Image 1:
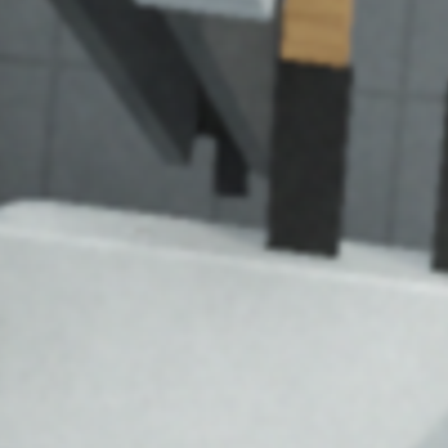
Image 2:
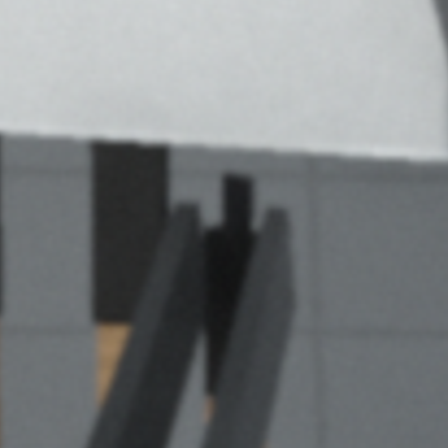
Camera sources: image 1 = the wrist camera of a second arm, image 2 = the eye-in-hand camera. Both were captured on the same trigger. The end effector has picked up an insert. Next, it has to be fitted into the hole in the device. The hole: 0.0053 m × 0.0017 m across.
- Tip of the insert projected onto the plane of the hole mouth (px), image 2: [238, 138]
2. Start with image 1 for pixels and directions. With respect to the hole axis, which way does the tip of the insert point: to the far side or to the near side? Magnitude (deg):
Hard to tell from this view: probably between 9 degrees to the near side and 20 degrees to the far side. I'd look again from closer, or from another side.
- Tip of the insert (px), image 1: [229, 196]
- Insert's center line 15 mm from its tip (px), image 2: [237, 275]
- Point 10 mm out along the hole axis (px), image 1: [142, 159]
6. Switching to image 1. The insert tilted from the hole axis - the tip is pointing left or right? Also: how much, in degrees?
Left, 1 degree
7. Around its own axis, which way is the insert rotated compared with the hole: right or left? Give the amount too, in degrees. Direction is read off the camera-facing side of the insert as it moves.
Can't tell exactly from this view: somewhere between 23 degrees right and 83 degrees right. I'd look again from closer, or from another side.
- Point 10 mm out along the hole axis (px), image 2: [297, 218]
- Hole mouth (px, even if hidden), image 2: [299, 146]
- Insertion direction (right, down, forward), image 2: [0.07, -0.98, -0.20]
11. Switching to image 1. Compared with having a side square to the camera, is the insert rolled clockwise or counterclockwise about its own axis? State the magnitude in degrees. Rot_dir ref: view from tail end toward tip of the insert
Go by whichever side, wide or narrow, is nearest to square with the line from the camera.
Can't tell exactly from this view: probably between 10 degrees clockwise and 50 degrees counterclockwise. I'd look again from closer, or from another side.
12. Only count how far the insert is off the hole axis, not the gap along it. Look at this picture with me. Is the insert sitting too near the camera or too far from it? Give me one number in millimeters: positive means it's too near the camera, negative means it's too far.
-4.4 mm
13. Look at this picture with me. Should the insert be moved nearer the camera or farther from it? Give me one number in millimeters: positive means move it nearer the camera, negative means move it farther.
+4.4 mm
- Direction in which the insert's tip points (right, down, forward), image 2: [0.07, -0.96, -0.28]
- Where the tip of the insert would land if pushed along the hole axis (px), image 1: [228, 232]
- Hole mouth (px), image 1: [140, 231]
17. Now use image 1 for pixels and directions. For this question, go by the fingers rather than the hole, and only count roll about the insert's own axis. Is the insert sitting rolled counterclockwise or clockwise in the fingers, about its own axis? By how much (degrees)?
Hard to tell from this view: probably between 23 degrees counterclockwise and 83 degrees counterclockwise. I'd look again from closer, or from another side.
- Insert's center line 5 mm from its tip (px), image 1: [232, 161]
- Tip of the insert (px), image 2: [237, 175]
